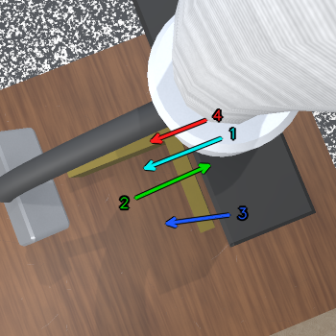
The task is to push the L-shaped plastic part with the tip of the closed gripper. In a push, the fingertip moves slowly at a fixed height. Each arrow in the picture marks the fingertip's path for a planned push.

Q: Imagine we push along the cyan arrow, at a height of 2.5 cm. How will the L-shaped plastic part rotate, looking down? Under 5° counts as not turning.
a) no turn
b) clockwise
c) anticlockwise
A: a

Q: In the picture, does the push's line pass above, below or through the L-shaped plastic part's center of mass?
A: Through it

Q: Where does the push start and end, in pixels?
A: From (220, 138) to (145, 168)
